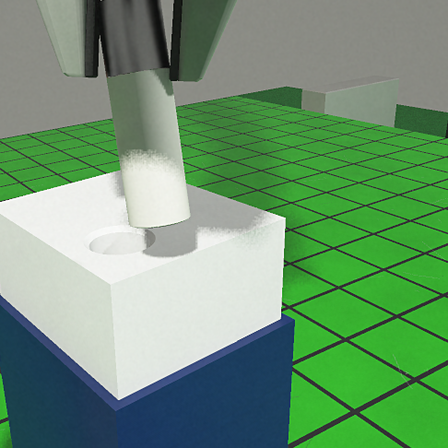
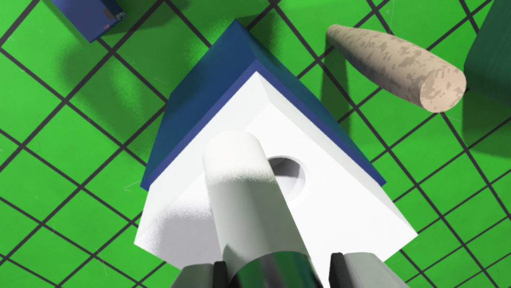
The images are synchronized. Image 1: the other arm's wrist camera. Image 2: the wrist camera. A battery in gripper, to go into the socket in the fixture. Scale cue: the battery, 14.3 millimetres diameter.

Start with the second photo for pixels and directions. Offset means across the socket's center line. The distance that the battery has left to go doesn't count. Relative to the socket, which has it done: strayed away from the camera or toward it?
toward
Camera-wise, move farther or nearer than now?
Farther
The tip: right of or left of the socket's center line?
left
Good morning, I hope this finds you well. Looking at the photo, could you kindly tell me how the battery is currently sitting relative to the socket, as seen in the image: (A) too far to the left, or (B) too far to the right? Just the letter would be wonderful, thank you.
A
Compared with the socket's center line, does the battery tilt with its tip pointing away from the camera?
no
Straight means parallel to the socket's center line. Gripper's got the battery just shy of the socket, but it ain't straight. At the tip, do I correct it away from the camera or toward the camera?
Away
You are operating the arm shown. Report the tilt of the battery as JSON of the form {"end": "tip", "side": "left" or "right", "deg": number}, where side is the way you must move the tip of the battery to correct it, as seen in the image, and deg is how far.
{"end": "tip", "side": "right", "deg": 6}
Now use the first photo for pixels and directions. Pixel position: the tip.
(159, 221)
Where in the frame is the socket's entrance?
(119, 239)
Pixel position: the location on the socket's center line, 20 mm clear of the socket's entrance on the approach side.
(115, 168)
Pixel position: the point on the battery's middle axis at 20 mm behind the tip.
(147, 135)
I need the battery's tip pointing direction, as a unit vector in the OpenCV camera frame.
[0.16, 0.97, 0.17]
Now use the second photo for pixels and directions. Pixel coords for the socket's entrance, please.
(278, 184)
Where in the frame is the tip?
(232, 154)
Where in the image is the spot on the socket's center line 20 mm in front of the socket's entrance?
(292, 228)
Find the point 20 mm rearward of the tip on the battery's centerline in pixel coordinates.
(252, 216)
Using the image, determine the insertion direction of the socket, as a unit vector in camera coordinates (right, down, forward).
[-0.11, -0.45, 0.89]
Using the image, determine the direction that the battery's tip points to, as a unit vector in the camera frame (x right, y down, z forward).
[-0.24, -0.59, 0.77]
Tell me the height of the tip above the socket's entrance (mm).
12.8
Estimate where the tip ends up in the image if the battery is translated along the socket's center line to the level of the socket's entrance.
(229, 132)
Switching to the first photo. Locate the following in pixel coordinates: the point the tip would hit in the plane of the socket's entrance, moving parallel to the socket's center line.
(161, 270)
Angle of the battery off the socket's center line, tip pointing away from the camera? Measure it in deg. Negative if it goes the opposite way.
-11
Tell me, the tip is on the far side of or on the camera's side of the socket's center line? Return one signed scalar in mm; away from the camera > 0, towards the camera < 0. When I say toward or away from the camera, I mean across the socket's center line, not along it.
-19.8
